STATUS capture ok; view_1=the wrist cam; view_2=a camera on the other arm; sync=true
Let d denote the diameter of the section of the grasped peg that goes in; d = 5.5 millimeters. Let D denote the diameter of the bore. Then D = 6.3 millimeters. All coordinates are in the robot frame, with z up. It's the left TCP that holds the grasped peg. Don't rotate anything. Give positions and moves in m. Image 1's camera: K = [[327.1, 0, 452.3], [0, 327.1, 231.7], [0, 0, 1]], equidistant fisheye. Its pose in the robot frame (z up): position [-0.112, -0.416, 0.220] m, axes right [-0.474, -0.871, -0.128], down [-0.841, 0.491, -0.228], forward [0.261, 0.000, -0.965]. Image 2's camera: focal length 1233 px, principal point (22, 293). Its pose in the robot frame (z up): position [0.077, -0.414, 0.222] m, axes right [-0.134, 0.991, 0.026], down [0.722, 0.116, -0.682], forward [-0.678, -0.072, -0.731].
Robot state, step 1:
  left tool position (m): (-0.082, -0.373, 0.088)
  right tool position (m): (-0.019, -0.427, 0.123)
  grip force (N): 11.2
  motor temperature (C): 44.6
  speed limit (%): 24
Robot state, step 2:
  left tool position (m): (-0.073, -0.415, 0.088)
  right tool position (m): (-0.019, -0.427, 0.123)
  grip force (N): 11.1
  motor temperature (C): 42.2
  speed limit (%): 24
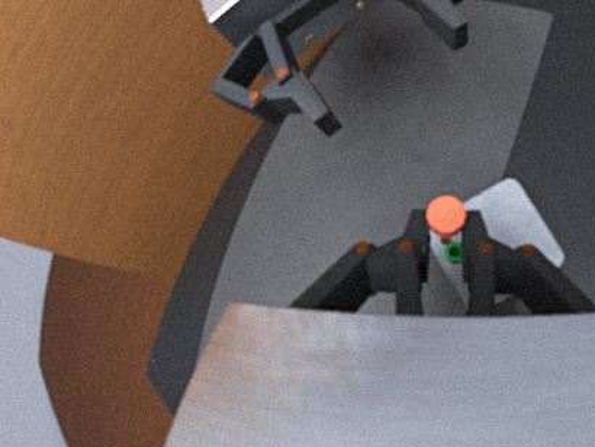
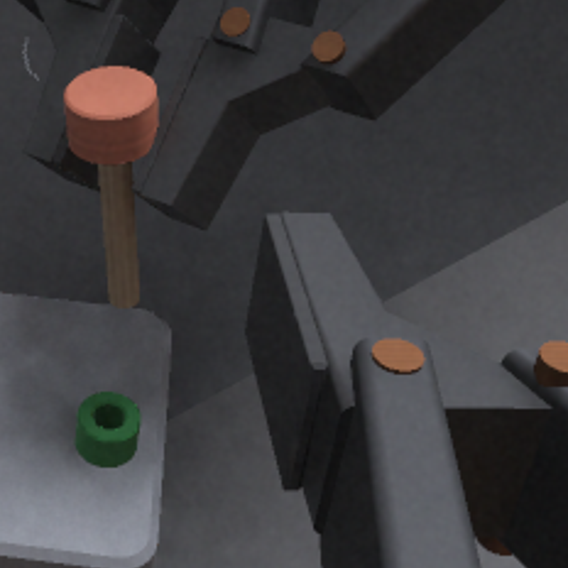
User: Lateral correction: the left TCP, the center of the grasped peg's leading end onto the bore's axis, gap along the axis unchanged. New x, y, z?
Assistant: (-0.073, -0.415, 0.088)
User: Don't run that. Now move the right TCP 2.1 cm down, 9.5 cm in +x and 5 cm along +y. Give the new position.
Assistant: (0.076, -0.377, 0.102)
